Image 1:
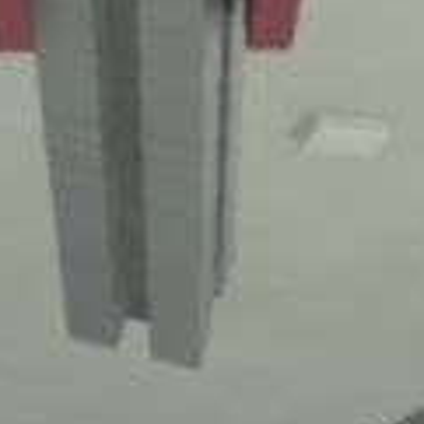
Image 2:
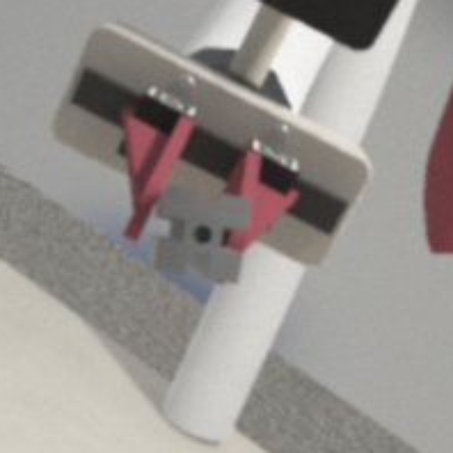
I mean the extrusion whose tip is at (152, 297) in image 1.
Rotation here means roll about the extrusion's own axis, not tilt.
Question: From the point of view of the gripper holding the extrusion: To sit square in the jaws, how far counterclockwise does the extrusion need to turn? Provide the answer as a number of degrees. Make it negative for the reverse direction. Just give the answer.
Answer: 17
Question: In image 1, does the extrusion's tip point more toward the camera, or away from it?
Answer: away
